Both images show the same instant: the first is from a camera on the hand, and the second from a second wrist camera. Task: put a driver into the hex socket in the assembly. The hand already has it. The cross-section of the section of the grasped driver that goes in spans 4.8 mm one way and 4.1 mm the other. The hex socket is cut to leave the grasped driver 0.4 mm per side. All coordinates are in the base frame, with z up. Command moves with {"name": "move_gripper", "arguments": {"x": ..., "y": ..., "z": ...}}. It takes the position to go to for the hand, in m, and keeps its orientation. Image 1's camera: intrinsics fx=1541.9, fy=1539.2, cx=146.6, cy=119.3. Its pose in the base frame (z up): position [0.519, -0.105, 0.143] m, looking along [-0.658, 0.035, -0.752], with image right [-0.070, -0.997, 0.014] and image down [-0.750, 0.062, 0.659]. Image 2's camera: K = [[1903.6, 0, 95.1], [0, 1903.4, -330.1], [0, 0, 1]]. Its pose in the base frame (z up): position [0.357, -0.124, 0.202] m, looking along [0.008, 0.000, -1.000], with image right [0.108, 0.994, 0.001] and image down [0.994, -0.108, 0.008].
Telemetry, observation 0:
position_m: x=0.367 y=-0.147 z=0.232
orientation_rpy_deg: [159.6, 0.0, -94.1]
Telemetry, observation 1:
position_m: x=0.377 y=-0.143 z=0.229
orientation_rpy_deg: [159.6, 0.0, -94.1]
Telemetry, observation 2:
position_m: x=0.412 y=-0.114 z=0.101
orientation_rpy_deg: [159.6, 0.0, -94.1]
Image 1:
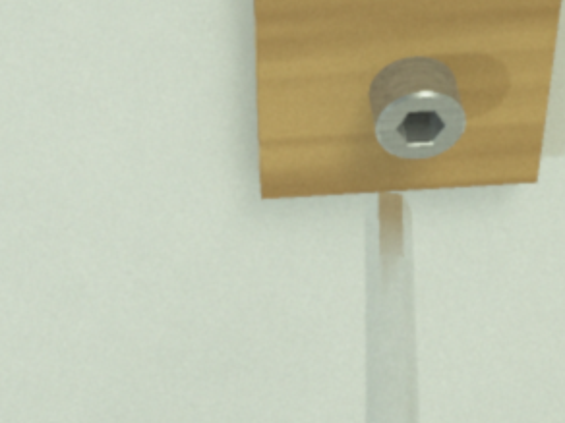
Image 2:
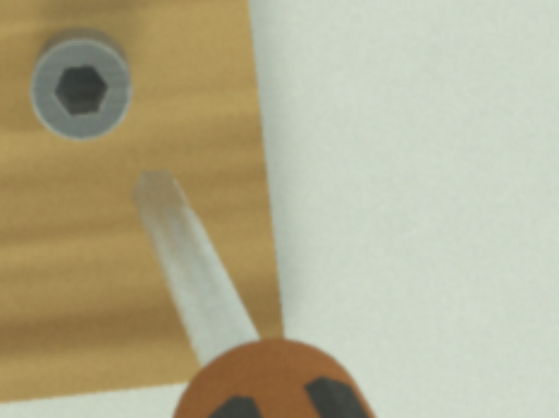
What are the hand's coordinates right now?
x=0.412 y=-0.114 z=0.101
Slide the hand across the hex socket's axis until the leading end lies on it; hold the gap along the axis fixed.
{"name": "move_gripper", "arguments": {"x": 0.406, "y": -0.120, "z": 0.101}}
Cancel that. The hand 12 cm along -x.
{"name": "move_gripper", "arguments": {"x": 0.292, "y": -0.114, "z": 0.101}}
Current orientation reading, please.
[159.6, 0.0, -94.1]
